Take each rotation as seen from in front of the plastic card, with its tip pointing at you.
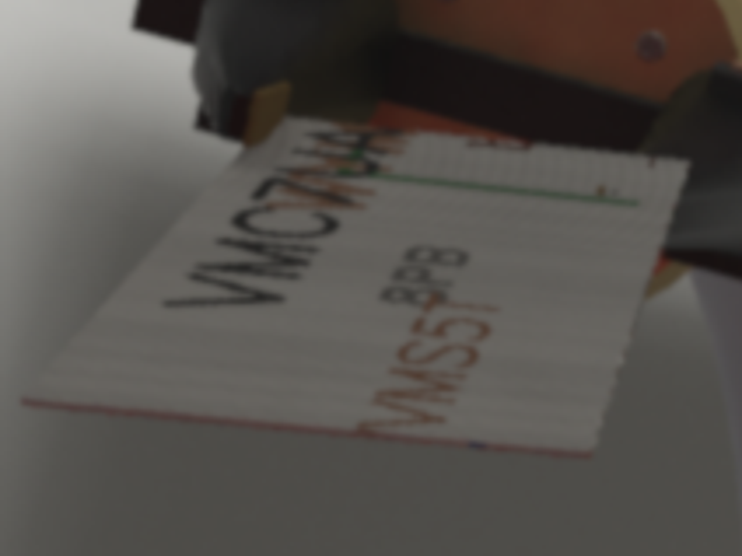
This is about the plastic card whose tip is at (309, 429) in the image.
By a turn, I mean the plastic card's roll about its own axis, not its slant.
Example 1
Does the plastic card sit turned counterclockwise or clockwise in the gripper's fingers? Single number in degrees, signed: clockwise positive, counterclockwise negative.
-10
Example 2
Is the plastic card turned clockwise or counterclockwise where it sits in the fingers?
Counterclockwise
